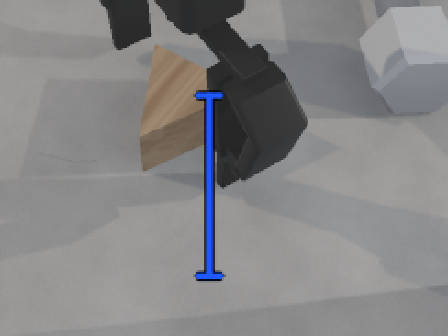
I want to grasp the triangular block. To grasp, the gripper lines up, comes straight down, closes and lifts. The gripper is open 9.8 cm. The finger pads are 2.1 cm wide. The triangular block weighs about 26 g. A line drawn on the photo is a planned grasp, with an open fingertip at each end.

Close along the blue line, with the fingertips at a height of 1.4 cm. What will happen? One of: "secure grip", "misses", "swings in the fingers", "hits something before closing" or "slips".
hits something before closing
